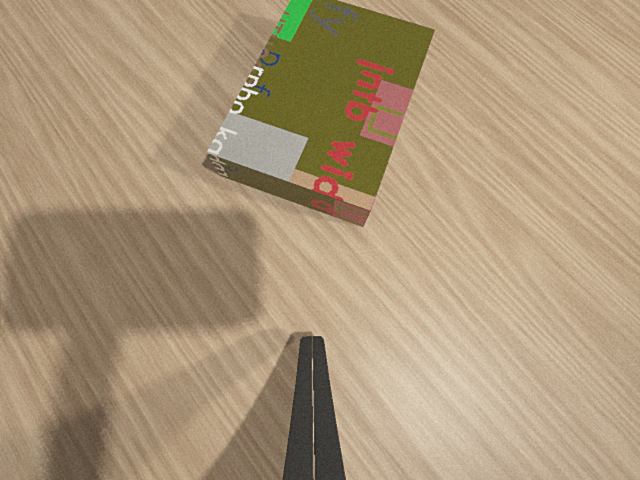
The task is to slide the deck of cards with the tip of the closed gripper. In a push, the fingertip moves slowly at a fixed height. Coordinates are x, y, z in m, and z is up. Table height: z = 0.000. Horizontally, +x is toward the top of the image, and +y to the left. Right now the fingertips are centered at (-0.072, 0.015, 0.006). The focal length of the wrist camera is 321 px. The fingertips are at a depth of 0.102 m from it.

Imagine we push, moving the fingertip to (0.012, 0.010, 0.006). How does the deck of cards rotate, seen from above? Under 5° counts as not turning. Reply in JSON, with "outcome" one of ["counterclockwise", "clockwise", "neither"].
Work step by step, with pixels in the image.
The push goes from (312, 339) to (327, 115).
In the image, it goes mostly up.
The center of mass is at (328, 102).
The push's line passes through the center of mass.
Pushing up, through the center of mass, slides it with almost no turn.
Answer: {"outcome": "neither"}
